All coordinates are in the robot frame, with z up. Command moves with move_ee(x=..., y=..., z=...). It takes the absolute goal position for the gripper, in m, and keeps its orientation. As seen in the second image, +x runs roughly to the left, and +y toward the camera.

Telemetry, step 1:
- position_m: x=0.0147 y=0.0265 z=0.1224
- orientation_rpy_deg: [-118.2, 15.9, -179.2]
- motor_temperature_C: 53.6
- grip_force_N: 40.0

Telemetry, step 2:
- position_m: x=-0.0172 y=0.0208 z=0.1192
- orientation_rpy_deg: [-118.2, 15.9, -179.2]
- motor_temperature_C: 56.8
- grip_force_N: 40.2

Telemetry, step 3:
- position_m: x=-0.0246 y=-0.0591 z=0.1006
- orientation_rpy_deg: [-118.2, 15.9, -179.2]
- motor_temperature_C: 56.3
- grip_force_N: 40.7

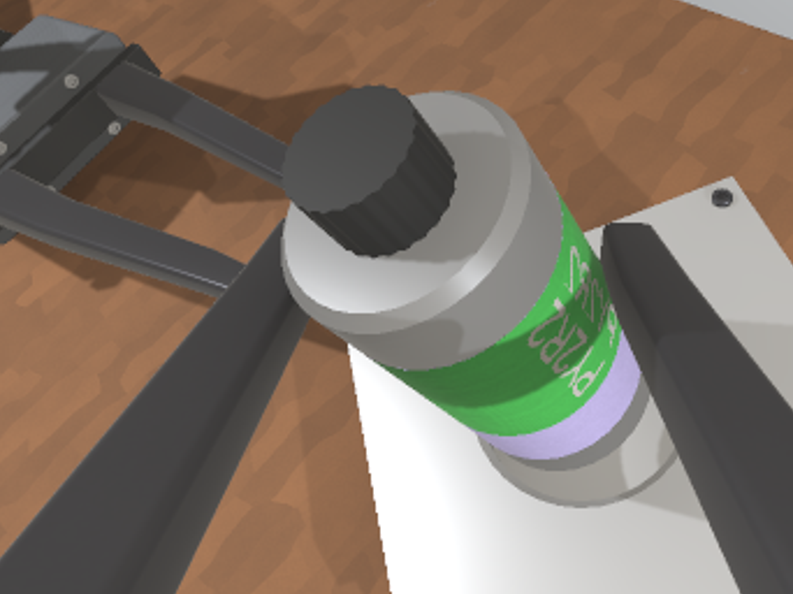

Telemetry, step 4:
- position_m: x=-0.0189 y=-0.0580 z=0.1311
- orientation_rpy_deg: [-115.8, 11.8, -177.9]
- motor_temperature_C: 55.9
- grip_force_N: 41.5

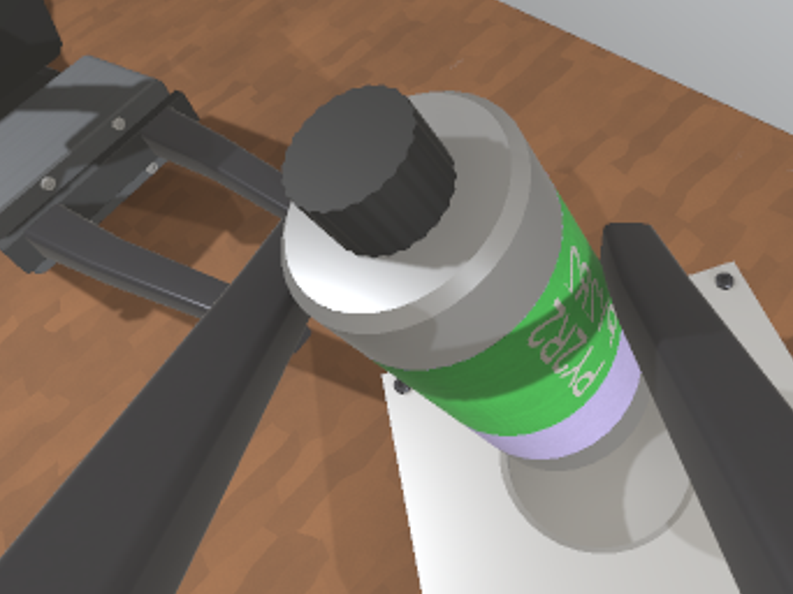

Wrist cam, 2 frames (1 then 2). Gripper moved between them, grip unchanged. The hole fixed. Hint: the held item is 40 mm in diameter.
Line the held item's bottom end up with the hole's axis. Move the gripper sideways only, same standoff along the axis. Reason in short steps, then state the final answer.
Now at x=-0.0189 y=-0.0580 z=0.1311
Move by x=-0.0049 y=0.0009 z=0.0000
x: -0.0189 - 0.0049 = -0.0238
y: -0.0580 + 0.0009 = -0.0571
z: 0.1311 + 0.0000 = 0.1311
=> move_ee(x=-0.0238, y=-0.0571, z=0.1311)

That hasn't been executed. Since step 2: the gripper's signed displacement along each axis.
x=-0.0017 y=-0.0788 z=0.0119

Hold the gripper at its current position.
move_ee(x=-0.0189, y=-0.0580, z=0.1311)
